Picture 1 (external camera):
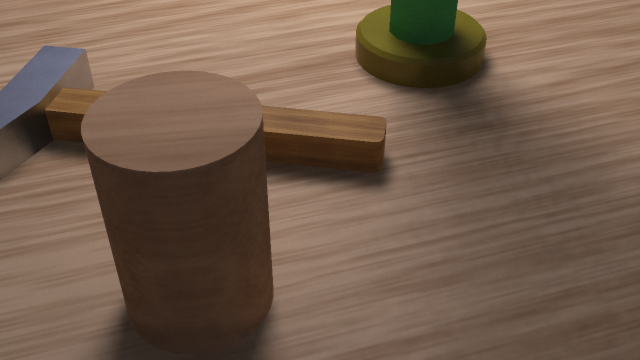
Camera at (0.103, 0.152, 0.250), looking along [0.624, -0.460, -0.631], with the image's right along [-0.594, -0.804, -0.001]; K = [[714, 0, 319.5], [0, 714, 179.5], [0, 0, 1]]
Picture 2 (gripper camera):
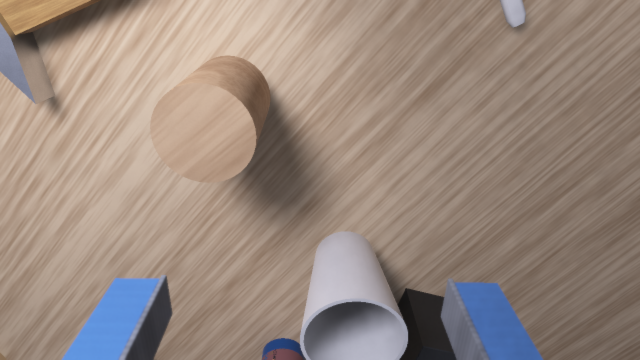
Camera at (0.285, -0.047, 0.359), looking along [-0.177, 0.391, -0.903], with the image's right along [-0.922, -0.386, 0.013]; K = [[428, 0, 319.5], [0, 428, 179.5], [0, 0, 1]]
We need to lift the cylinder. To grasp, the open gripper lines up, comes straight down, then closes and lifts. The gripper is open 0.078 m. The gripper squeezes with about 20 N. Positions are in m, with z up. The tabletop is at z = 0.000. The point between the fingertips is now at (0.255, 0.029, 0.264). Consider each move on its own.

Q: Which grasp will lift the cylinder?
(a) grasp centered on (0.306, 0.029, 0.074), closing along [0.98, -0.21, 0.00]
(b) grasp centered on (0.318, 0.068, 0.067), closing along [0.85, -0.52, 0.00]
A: (b)

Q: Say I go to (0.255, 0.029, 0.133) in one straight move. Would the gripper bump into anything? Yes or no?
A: No

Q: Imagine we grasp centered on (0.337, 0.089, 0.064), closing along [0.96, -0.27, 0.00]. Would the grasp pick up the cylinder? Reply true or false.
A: false

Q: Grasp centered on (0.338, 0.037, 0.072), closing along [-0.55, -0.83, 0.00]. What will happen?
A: A finger catches its edge, and pushes it aside.

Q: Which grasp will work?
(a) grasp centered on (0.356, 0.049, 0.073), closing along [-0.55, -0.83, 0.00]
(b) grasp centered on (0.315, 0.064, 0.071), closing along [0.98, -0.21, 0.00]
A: (b)

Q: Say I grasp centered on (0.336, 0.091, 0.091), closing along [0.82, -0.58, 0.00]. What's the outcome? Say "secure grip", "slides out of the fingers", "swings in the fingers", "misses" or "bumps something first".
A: slides out of the fingers

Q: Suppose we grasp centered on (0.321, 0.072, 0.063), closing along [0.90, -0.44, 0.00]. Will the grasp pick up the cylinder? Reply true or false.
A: true

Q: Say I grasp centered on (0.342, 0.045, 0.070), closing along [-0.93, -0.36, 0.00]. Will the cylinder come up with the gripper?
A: No.

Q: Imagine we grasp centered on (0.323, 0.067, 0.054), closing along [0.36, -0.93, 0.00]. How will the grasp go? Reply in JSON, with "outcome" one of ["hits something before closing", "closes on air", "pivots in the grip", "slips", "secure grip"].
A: {"outcome": "secure grip"}

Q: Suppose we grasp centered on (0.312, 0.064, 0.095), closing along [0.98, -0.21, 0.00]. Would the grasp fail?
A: No.

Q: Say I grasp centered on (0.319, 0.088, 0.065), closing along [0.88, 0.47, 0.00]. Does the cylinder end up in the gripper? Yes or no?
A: No
